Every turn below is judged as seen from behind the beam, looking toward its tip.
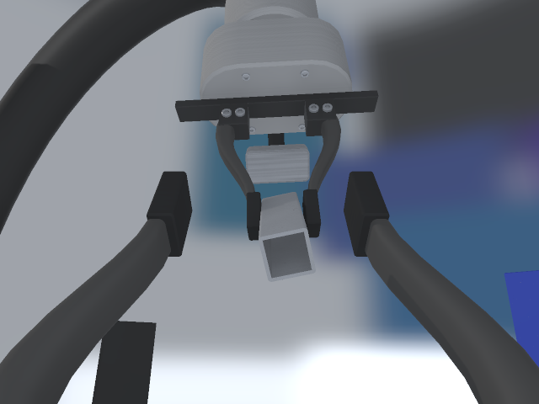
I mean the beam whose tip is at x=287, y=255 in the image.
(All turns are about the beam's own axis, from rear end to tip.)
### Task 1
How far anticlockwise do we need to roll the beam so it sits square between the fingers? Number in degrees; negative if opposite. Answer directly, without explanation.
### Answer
10

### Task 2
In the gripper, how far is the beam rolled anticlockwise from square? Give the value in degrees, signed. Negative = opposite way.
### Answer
-10
